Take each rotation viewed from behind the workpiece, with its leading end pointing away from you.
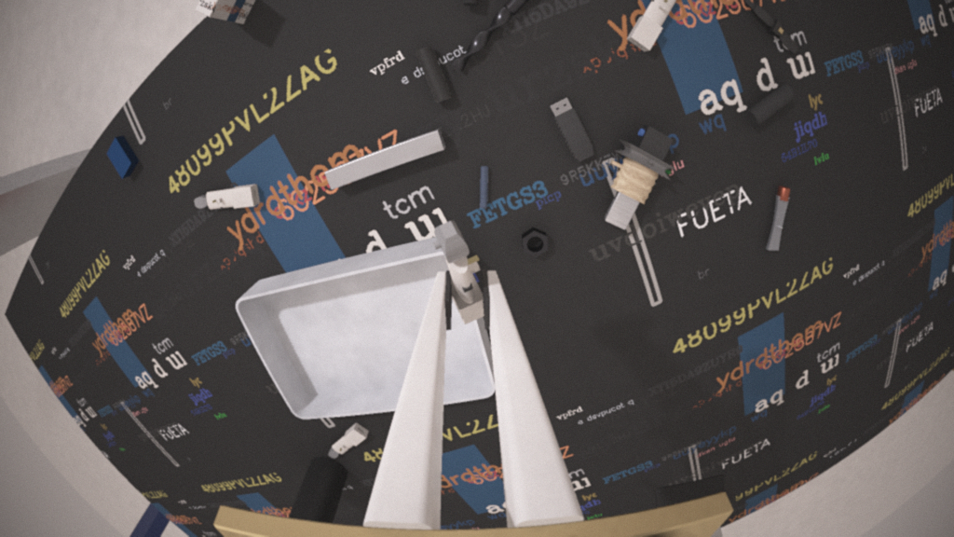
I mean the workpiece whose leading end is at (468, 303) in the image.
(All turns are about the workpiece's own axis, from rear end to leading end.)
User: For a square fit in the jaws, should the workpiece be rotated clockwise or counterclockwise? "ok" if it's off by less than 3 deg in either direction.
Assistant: clockwise
